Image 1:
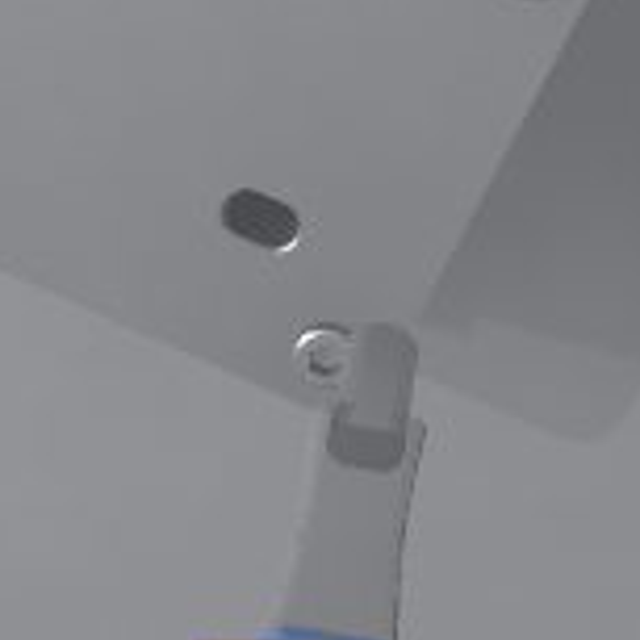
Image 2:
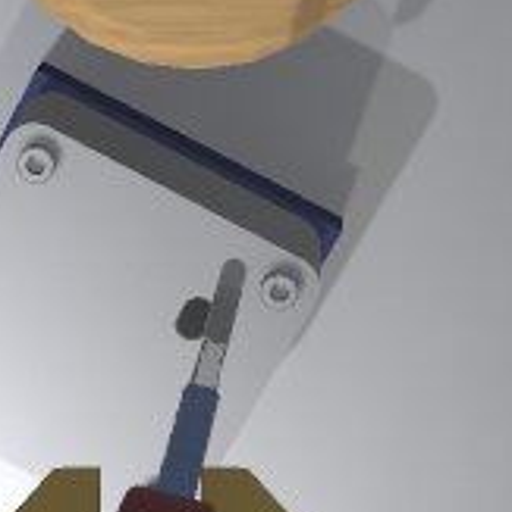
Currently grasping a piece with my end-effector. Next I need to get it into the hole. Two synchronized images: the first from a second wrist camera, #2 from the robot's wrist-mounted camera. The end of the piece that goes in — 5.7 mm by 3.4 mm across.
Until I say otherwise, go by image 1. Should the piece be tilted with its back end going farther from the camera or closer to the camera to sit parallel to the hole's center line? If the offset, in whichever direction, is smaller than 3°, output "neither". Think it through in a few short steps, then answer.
Tip at [385, 333]
30 mm back along its center line: [353, 519]
If it were straight, that would be at [361, 538]
The difference has a component of 17.1 px closer to the camera
At about 12.92 px/mm, that's 17.1 / 12.92 = 1.3 mm
Its back end leans asin(1.3 / 30) = 2° that way, so its tip points farther from the camera
=> neither
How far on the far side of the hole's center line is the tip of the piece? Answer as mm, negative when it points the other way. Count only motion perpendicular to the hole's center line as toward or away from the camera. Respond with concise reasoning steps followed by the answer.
Image 1: tip at [385, 333], hole at [260, 221]
Image 2: tip at [234, 270], hole at [195, 318]
Let g be the gap along the axis, d the offset away from image 1's camera, and s the offset to the right in image 1
s ≈ 11.7 mm
In image 1 it looks 6.3 mm out along the axis: 0.43 g + 0.9 d - 0.06 s = 6.3
In image 2 it looks 4.1 mm across the axis (right is positive): 1.0 d + 0.05 s = 4.1
Solving: g = 8.9 mm, d = 3.5 mm
=> 3.5
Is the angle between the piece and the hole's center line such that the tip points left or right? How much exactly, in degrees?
Right, 1°
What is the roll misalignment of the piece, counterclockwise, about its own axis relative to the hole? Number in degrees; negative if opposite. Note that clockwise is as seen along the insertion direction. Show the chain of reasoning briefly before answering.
Across its tip, its midline runs from [367, 329] to [403, 336]
Matched to the hole, that would run from [369, 325] to [401, 340]
So it's rolled about 16° counterclockwise
=> 16
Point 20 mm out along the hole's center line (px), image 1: [232, 333]
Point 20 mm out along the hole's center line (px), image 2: [185, 372]
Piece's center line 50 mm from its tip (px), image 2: [193, 426]
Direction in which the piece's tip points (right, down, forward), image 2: [0.14, -0.25, 0.96]
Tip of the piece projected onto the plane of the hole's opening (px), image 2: [237, 250]
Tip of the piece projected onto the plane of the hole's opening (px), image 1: [391, 284]
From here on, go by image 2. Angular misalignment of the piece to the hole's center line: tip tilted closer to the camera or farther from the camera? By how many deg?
Closer, 1°
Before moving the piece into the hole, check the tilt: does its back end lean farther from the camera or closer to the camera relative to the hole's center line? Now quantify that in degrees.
Farther, 1°
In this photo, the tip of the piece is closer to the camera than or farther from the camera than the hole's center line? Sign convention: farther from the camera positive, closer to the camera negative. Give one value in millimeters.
-11.4
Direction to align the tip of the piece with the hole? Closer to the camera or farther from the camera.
Farther
